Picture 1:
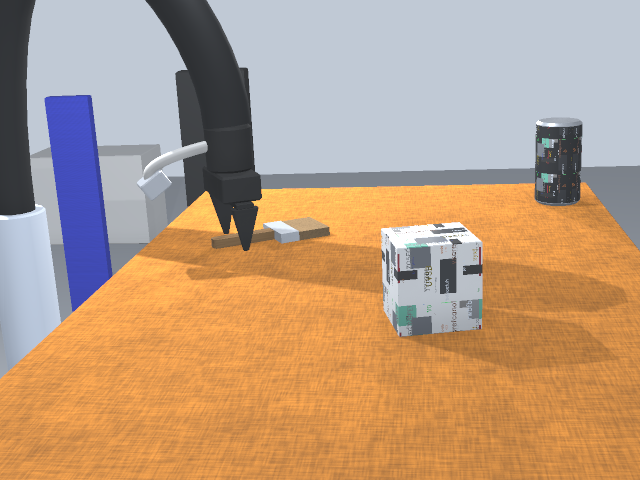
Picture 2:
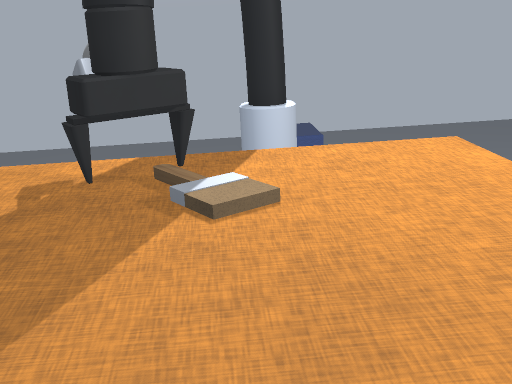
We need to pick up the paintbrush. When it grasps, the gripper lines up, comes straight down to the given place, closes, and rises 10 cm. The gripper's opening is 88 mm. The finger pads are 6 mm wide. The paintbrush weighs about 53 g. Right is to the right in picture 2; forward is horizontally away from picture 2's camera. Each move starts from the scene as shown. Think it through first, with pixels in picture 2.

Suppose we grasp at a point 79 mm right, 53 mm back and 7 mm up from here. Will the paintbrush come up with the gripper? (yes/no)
Open fingertips: [168, 186] and [257, 168]
Their height above the table: 20 mm
Way in: clear.
Between the pads: nothing. They close 7 mm short of it.
Answer: no

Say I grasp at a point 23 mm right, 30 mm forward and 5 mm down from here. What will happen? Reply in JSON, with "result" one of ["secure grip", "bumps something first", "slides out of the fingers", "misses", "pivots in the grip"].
Open fingertips: [124, 178] and [204, 163]
Their height above the table: 7 mm
Way in: clear.
The fingers overlap it by 5 mm from their tips.
Width at the pads: 17 mm
Once gripped, the pads press on it head-on.
Weight: about 53 g
Center of mass: [209, 188], 85 mm horizontally from the middle of where it's gripped
The pads can hold that.
Answer: {"result": "secure grip"}

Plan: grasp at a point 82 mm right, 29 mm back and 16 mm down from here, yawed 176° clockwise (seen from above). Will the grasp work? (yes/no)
Open fingertips: [180, 205] and [259, 184]
Their height above the table: -3 mm
Way in: a finger hits the paintbrush at [179, 188].
Answer: no
